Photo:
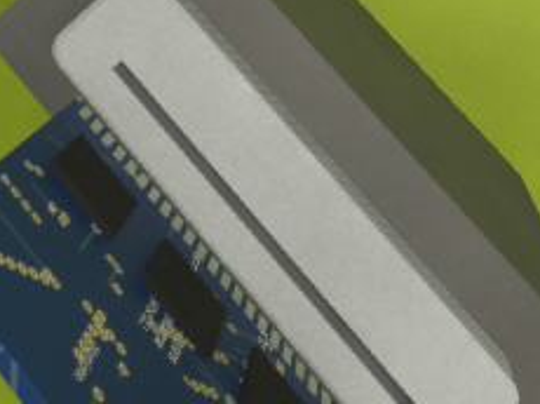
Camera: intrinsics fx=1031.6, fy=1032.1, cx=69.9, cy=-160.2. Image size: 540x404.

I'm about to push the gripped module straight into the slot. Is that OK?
Yes. It's lined up and straight, so push it straight in.
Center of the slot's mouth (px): (261, 233)
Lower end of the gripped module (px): (242, 300)
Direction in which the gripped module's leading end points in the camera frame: [0.28, 0.02, 0.96]
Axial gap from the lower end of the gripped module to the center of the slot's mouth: 22 mm
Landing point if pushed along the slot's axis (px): (261, 233)
